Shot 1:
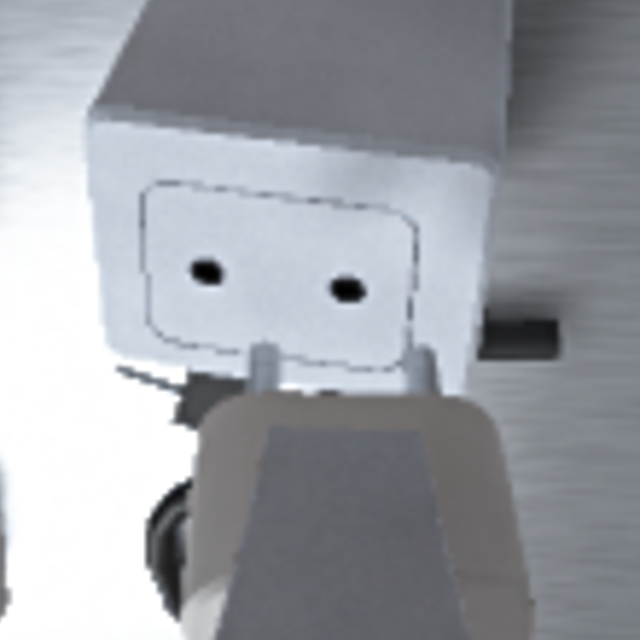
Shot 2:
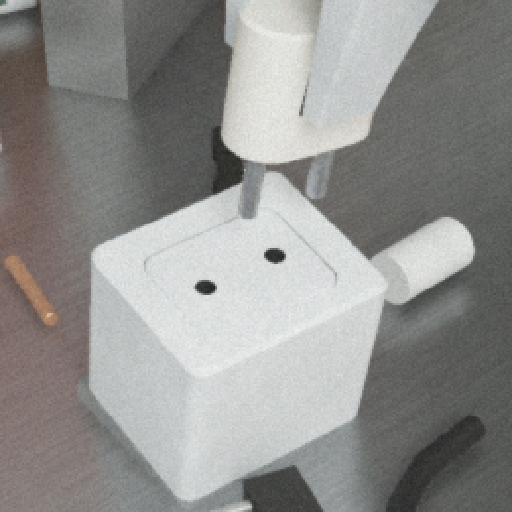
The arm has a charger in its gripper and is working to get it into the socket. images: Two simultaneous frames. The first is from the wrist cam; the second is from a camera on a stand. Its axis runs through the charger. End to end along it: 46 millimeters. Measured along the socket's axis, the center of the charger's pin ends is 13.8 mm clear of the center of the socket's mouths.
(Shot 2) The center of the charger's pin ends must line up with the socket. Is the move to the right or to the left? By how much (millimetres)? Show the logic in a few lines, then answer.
Leading end at (281, 205), socket at (240, 271)
Gap along the axis ≈ 13.8 mm
Pushed straight in, it lands at (274, 249)
Its miss has a component of 31.0 px to the right
Scale that way ≈ 4.46 px/mm
Offset = 31.0 / 4.46 = 7.0 mm
Answer: Left, 7.0 mm
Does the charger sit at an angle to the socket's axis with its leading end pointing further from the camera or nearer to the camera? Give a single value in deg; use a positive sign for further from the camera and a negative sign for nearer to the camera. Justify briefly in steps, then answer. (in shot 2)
If it were straight, the charger would be seen about 47° from end-on
It's seen about 58° from end-on
Its tail end leans 58 - 47 = 11° further from the camera, so its leading end points nearer to the camera
Answer: -11
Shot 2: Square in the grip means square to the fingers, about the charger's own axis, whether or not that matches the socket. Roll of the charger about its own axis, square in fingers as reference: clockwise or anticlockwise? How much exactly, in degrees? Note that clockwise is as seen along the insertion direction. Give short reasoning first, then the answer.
Across its leading end, its midline runs from (239, 217) to (322, 193)
Square in the fingers, that would run from (239, 217) to (321, 192)
So it's rolled about 1° clockwise
Answer: Clockwise, 1°
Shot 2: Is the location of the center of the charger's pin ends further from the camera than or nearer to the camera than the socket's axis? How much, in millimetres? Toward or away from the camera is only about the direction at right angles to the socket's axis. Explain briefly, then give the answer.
Shot 2: leading end at (281, 205), socket at (240, 271)
Shot 1: leading end at (342, 354), socket at (276, 281)
Let g be the gap along the axis, d the offset away from shot 2's camera, and s the offset to the right in shot 2
s ≈ 6.9 mm
In shot 2 it looks 15.4 mm out along the axis: 0.7 g + 0.71 d - 0.01 s = 15.4
In shot 1 it looks 6.9 mm out along the axis: 0.68 g - 0.63 d + 0.38 s = 6.9
Solving: g = 13.8 mm, d = 8.1 mm
Answer: Further, 8.1 mm
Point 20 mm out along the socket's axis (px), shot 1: (249, 387)
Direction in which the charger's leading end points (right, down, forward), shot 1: [-0.07, -0.40, 0.91]
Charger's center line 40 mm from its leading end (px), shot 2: (314, 36)
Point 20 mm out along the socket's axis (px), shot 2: (248, 205)
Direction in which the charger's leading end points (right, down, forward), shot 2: [-0.10, 0.74, 0.67]
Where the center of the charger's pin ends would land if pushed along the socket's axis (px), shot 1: (355, 282)
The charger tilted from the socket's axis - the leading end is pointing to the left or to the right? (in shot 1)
Left
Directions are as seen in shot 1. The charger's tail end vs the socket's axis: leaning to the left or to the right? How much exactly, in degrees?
Right, 8°
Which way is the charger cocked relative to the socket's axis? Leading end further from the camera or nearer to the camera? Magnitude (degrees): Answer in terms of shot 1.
Further, 8°
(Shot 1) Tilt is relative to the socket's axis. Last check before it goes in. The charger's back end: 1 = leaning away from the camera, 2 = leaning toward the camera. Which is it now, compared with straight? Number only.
2
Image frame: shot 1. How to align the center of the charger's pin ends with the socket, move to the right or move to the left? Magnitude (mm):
Left, 10.3 mm
